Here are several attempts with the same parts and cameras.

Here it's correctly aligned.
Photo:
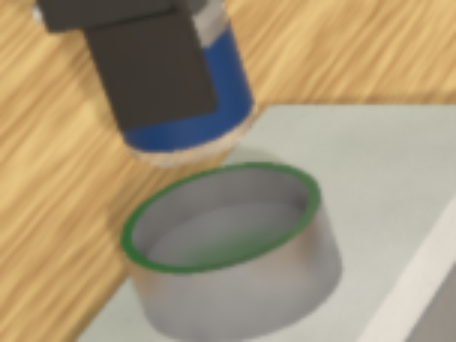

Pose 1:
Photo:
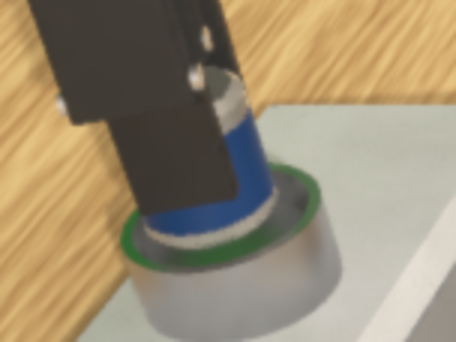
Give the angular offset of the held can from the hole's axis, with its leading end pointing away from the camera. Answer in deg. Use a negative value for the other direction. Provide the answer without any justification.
0

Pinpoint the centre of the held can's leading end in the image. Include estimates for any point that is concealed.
(212,216)

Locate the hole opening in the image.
(219,216)

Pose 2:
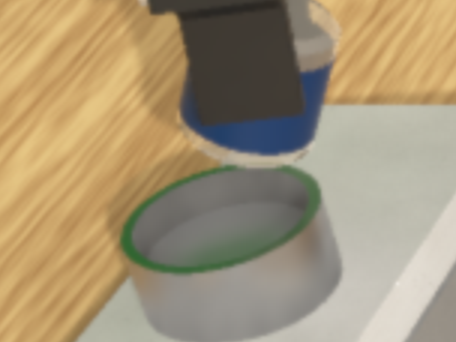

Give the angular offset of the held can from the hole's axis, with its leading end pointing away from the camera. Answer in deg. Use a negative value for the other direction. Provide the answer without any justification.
7

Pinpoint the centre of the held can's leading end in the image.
(242,136)

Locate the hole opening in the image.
(219,216)

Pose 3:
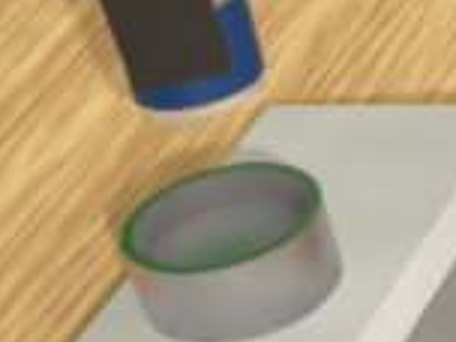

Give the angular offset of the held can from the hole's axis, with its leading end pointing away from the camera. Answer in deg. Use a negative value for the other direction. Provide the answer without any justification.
-3

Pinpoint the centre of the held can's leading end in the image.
(203,99)

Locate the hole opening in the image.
(219,216)

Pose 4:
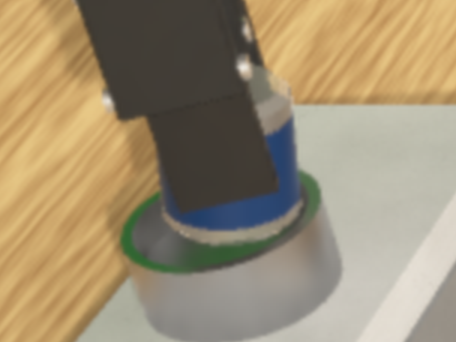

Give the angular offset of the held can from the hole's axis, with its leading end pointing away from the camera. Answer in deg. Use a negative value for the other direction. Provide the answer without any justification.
0

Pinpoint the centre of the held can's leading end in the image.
(232,216)

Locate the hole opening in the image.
(219,216)
